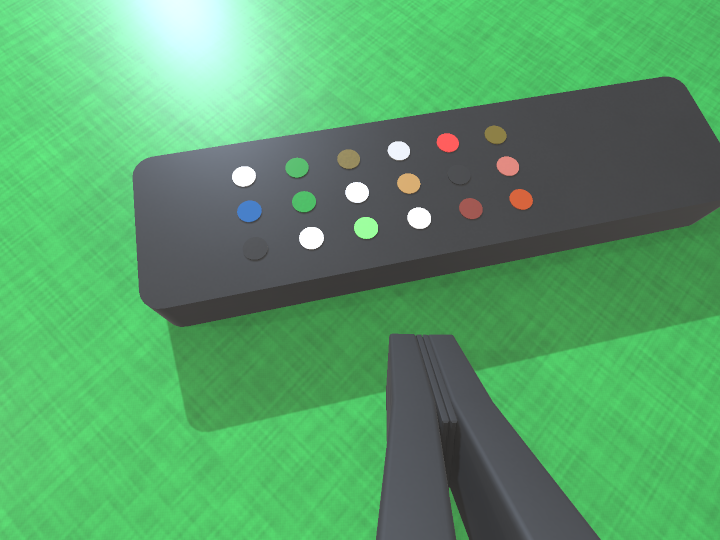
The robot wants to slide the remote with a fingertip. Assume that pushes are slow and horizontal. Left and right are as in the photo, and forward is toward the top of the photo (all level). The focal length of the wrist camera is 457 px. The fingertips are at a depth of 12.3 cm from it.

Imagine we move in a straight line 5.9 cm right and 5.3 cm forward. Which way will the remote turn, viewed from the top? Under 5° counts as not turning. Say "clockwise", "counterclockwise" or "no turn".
counterclockwise
